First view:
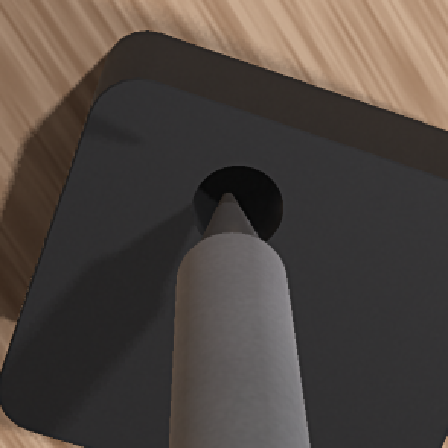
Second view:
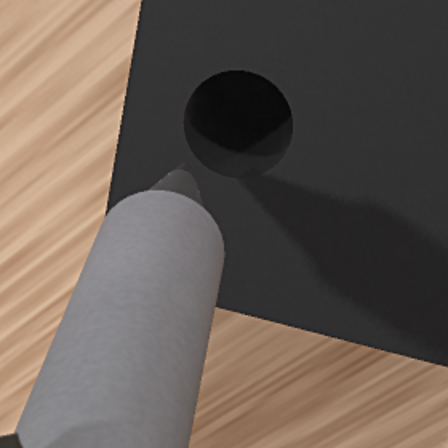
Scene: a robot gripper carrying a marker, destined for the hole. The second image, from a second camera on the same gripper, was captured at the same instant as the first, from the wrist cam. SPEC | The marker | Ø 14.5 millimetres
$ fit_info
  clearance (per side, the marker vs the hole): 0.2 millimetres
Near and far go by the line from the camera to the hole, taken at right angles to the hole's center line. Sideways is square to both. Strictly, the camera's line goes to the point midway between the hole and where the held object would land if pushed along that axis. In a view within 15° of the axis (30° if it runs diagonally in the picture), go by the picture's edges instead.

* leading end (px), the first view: [227, 196]
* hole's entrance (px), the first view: [237, 208]
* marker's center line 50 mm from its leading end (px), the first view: [236, 381]
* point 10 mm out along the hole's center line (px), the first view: [239, 232]
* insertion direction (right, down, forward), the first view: [-0.02, -0.25, 0.97]
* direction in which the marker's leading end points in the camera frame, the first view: [-0.01, -0.33, 0.95]
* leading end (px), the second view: [185, 167]
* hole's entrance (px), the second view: [237, 125]
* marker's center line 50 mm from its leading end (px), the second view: [130, 348]
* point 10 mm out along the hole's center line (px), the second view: [226, 150]
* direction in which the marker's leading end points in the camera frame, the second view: [0.12, -0.53, 0.84]
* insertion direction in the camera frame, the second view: [0.20, -0.53, 0.83]
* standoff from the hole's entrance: 9.8 mm
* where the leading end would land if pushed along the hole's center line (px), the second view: [198, 142]
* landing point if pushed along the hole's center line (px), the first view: [226, 175]
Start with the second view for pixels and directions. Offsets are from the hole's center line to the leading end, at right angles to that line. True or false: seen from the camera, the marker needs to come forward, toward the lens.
True
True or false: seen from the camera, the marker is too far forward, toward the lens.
False
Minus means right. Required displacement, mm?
-3.8 mm
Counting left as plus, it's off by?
3.8 mm
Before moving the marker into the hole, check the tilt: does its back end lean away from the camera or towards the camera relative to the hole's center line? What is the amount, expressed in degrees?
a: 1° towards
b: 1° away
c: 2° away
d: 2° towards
d
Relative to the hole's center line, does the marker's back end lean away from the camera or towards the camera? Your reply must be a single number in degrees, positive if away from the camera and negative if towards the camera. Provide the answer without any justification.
-2
